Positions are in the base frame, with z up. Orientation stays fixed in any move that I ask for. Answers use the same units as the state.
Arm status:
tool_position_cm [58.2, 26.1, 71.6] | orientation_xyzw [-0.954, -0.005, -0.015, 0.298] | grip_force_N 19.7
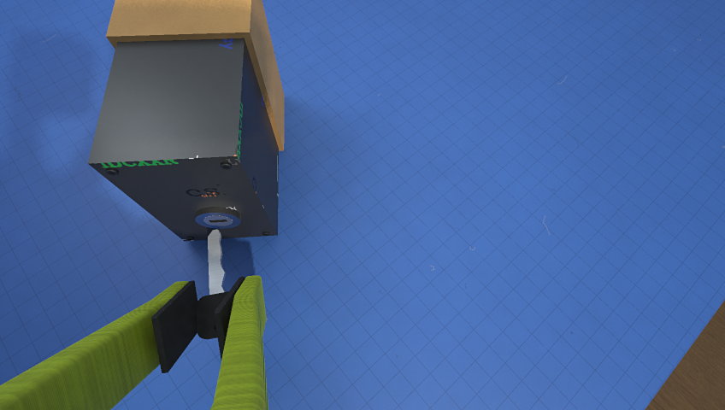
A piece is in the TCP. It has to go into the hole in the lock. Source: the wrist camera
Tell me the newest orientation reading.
[-0.954, -0.005, -0.015, 0.298]
